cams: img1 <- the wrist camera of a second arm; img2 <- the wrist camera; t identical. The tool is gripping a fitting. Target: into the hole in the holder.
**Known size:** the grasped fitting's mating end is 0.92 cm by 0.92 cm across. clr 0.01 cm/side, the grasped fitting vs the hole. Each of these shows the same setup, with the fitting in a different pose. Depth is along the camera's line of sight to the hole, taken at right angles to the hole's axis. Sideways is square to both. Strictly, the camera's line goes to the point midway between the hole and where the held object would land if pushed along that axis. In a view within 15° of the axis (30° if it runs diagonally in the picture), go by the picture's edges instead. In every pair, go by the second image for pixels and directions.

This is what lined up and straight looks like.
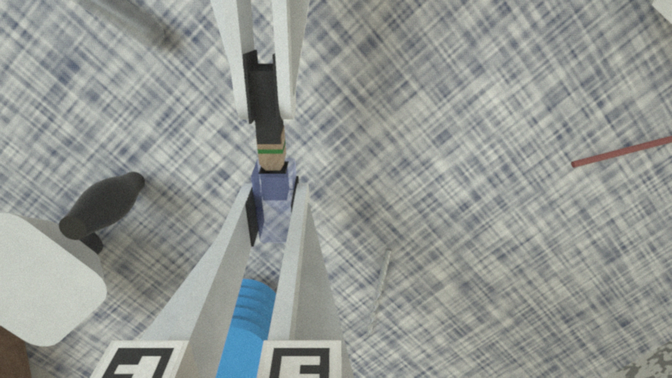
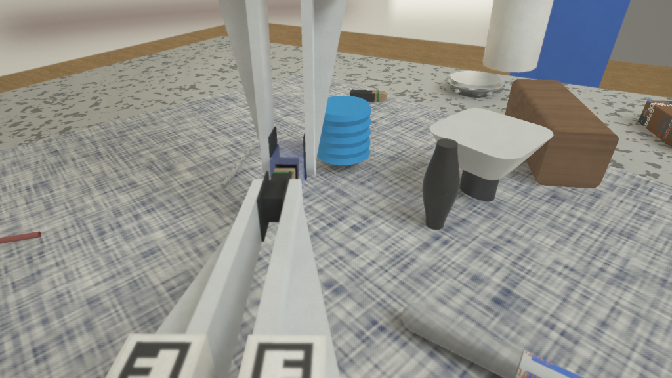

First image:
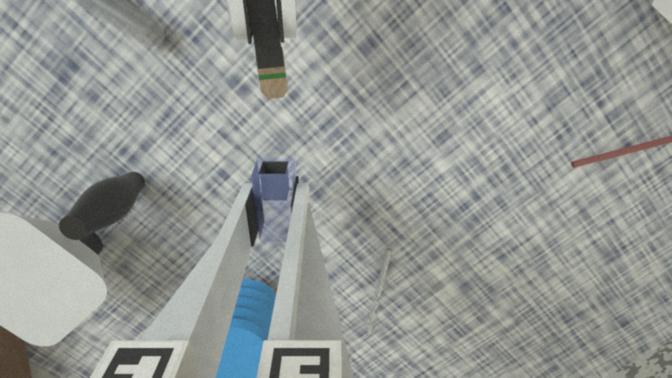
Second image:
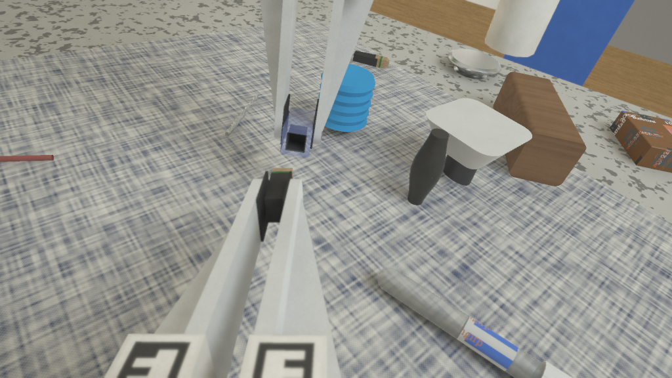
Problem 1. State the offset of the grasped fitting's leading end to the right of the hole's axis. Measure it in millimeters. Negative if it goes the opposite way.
-1.8

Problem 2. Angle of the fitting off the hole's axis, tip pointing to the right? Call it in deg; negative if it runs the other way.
-1.0

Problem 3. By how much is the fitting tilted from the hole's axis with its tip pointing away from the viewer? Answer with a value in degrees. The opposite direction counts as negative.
8.3

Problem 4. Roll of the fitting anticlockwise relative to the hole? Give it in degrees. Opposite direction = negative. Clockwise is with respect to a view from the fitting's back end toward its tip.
9.3
